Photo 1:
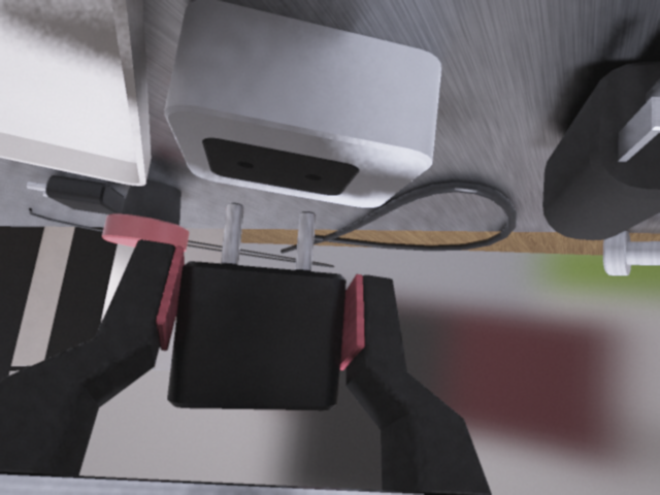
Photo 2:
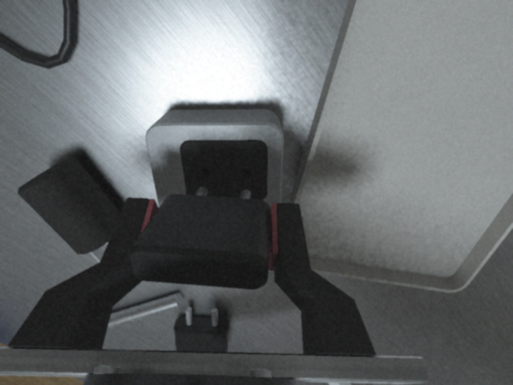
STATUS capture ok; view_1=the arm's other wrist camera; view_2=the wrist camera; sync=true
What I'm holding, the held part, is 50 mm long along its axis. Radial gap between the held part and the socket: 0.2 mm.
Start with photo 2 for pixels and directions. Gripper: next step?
Swing the held part's rear end 4° to the right, pivoting on its tip. Twist it 3° anticlockwise, as seen from its rear end. Shift the held part 0.0014 m to the left and 0.0038 m toward the viewer. Then slide it straight in.

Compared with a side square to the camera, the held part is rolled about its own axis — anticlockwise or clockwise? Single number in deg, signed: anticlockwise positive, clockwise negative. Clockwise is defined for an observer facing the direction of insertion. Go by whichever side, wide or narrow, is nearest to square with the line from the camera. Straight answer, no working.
17
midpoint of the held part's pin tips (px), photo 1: (272,208)
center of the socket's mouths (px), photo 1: (279,171)
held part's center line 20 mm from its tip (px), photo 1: (265,284)
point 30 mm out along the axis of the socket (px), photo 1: (263,278)
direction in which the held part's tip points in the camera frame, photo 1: [0.07, -0.99, 0.12]
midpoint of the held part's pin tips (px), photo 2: (224,192)
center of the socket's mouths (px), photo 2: (225,172)
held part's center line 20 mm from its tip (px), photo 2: (216,216)
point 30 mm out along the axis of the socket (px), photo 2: (217,206)
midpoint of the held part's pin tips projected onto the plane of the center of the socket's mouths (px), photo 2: (226,180)
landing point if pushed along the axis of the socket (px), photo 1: (279,166)
